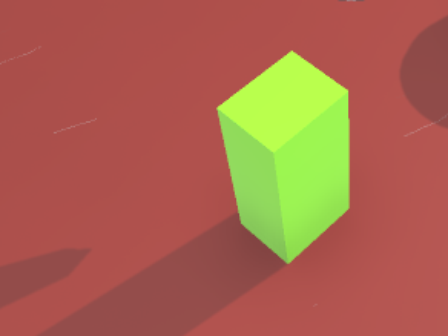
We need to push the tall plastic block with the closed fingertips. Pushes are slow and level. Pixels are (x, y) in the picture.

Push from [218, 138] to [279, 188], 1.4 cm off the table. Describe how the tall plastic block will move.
It slides along with almost no turn.
